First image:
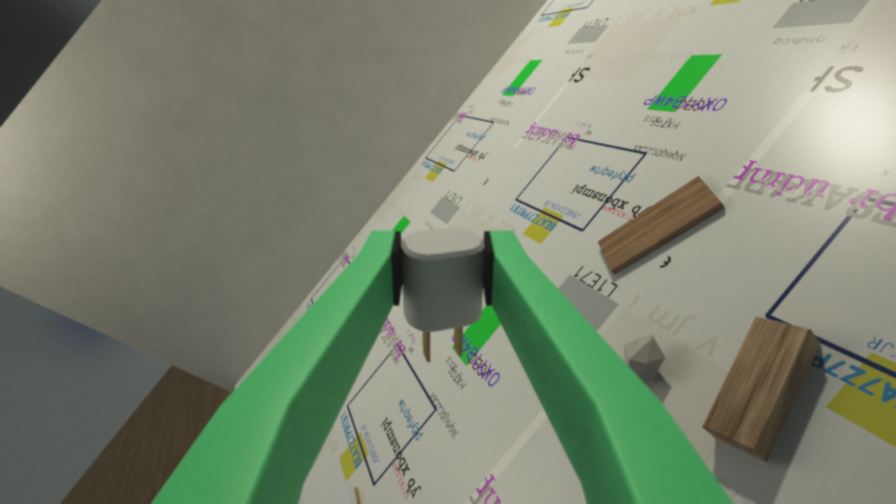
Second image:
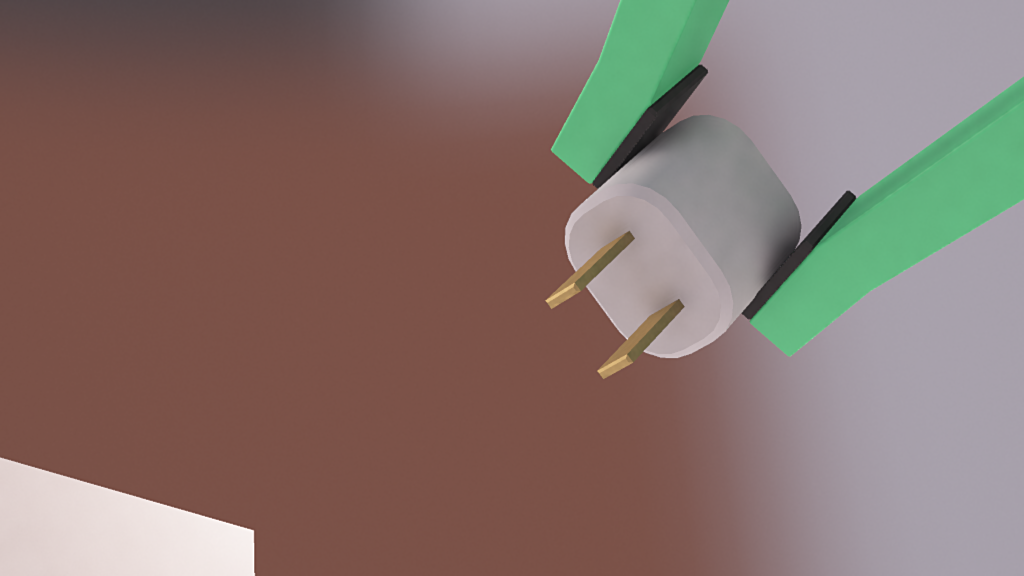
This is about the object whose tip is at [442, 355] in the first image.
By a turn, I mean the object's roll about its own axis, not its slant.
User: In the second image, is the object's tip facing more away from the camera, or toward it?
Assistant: toward
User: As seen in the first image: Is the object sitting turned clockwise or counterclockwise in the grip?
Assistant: counterclockwise
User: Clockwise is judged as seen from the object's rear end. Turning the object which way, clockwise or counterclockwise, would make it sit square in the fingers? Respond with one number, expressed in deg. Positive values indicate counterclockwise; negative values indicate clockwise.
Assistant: -16
